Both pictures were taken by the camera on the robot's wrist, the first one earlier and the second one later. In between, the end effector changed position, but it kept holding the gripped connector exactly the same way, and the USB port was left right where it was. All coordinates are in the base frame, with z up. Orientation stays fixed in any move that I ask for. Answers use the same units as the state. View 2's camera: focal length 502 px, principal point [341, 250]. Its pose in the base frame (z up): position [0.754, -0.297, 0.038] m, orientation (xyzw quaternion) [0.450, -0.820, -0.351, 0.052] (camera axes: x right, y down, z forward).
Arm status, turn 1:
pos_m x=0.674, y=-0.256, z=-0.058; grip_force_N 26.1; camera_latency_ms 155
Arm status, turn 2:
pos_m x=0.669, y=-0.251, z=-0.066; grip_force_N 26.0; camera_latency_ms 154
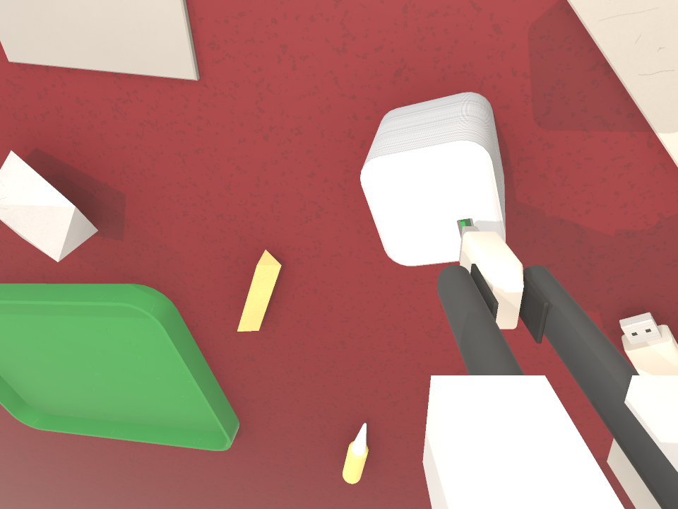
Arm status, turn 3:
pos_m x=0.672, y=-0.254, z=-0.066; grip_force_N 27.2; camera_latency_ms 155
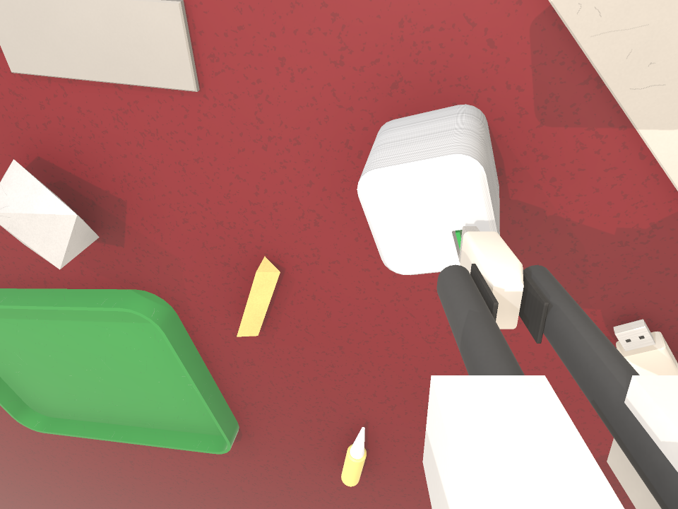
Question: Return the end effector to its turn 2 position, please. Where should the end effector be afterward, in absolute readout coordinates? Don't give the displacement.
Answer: x=0.669, y=-0.251, z=-0.066
